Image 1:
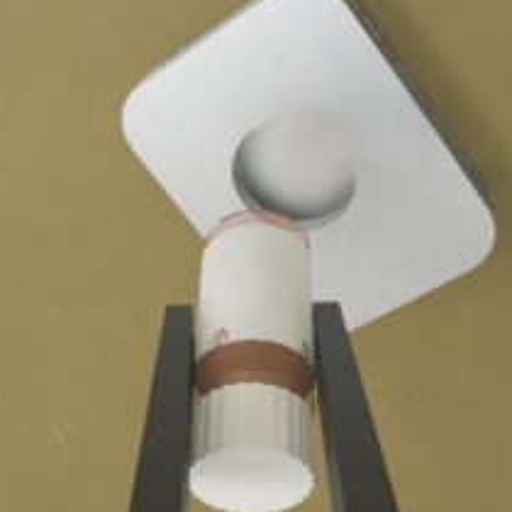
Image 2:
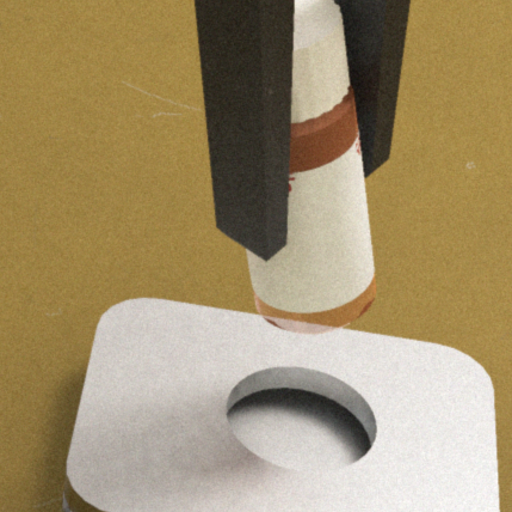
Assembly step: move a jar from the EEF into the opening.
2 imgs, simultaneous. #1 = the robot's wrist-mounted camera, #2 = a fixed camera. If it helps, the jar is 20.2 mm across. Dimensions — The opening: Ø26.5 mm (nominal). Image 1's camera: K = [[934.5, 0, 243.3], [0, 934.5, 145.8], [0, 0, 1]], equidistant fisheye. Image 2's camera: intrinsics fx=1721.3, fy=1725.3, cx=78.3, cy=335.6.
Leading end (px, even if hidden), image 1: x=257, y=242
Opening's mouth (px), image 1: x=293, y=176
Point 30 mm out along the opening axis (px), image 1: x=266, y=247
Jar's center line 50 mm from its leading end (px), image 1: x=251, y=461
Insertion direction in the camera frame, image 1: [0.21, -0.40, 0.89]
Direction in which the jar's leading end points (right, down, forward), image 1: [0.03, -0.60, 0.80]
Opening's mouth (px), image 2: x=301, y=417
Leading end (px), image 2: x=316, y=303
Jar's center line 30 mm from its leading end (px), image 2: x=295, y=155
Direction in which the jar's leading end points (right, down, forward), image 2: [0.20, 0.76, 0.61]
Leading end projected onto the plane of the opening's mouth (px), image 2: x=295, y=396
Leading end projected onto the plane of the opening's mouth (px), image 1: x=277, y=192
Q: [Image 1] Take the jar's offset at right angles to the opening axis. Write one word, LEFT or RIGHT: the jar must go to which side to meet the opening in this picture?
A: RIGHT
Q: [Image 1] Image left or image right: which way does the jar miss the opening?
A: Image left
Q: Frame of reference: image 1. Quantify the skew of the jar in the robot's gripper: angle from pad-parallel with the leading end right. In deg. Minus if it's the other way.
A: 3.0
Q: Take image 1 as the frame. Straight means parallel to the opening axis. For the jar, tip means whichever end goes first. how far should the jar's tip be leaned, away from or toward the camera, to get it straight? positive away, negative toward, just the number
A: +9.0°
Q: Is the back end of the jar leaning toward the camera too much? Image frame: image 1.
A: No
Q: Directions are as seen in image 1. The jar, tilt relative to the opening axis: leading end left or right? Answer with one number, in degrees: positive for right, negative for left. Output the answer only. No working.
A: -13.5
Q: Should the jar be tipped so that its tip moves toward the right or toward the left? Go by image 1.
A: Its tip should move toward the right.
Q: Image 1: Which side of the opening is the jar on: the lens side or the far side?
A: the far side
